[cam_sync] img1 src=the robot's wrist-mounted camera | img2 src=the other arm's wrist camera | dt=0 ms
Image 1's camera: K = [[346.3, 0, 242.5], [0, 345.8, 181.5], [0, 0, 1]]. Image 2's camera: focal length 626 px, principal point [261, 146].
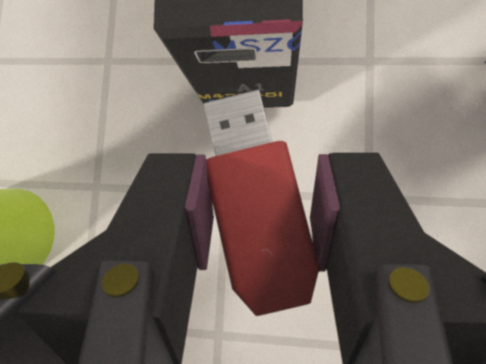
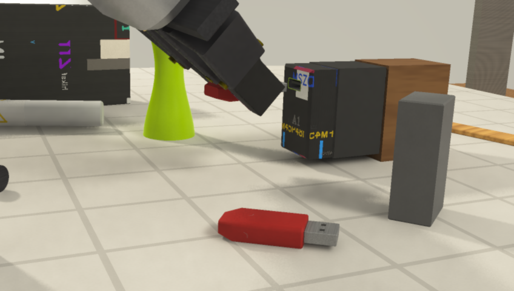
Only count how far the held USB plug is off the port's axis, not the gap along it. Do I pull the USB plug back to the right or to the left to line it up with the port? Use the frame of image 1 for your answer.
left
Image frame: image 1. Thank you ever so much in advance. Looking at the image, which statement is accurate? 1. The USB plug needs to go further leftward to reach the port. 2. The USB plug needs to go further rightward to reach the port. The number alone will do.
1
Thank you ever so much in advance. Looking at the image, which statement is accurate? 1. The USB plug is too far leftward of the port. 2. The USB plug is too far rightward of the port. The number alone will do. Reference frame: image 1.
2
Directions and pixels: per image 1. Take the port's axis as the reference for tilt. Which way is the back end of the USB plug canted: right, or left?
It's canted right.
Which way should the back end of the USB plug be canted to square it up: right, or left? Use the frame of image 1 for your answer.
It should be canted left.
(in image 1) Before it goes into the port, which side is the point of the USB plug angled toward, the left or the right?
It's angled toward the left.
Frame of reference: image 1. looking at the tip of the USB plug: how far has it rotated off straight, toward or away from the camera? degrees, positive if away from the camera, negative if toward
+2°
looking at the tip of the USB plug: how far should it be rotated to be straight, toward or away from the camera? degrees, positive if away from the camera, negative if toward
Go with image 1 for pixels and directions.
-2°
